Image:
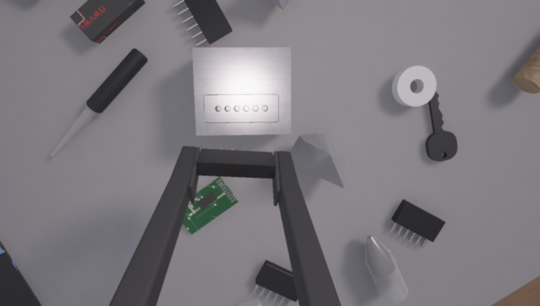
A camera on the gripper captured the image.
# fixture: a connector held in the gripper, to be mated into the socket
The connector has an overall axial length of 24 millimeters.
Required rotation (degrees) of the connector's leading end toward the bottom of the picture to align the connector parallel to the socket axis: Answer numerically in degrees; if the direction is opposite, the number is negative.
11
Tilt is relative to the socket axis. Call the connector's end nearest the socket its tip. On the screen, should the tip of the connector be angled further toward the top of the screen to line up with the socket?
No
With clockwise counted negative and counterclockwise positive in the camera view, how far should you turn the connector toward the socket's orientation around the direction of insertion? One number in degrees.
+5°
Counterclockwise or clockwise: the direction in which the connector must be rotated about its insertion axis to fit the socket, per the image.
counterclockwise
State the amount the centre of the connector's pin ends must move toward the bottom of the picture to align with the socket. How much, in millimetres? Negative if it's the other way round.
-19.2
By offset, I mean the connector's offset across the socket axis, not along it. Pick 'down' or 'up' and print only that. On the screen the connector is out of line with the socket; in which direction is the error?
down
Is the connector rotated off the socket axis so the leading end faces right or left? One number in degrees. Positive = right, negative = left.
-2
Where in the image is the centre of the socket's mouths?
[241, 108]
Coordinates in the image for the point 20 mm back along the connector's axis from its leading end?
[236, 167]
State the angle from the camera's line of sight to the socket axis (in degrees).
2°
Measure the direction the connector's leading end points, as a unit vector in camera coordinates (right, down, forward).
[-0.08, -0.34, 0.94]
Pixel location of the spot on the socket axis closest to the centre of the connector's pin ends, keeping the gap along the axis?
[239, 109]
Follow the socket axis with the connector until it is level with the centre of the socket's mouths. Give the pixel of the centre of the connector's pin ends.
[239, 143]
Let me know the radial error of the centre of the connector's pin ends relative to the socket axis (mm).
19.2 mm
